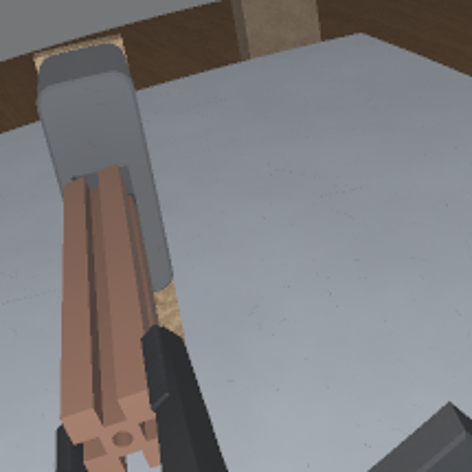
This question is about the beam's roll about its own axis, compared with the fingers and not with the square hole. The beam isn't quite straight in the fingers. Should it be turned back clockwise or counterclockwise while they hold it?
It should be turned back counterclockwise, 32 degrees.

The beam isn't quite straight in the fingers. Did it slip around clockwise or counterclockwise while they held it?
It slipped around clockwise, 32 degrees.

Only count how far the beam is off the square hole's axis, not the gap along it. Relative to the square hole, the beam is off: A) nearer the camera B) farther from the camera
A

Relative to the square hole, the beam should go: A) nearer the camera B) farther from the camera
B

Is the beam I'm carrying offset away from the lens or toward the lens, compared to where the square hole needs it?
It's offset toward the lens.

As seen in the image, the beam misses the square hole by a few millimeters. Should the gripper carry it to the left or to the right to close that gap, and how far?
To the right, 1.5 mm

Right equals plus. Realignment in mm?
1.5 mm

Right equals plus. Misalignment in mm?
-1.5 mm

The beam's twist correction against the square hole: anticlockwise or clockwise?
The twist correction is clockwise.

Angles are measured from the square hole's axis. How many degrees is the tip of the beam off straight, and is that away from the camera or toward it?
3°, away from the camera
